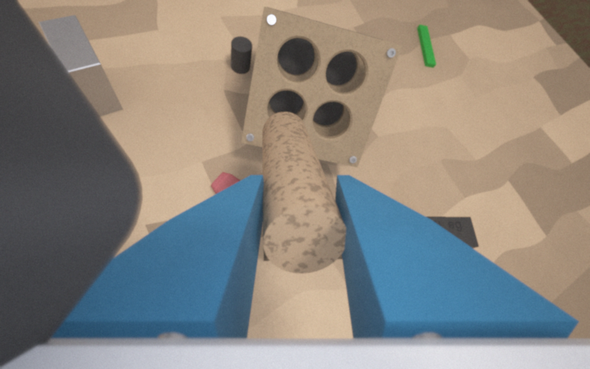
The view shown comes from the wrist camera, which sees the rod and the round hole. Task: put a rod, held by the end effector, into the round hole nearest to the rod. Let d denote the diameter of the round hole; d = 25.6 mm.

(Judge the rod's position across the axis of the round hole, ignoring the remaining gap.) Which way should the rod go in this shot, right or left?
It should go right.

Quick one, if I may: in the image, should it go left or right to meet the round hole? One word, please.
right

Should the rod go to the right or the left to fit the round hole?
It should go to the right.

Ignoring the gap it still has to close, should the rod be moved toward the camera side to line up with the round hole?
Yes

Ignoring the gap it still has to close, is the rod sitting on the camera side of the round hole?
No

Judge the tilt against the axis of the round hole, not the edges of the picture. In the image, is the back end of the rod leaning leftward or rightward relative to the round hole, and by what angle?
Rightward, 4°
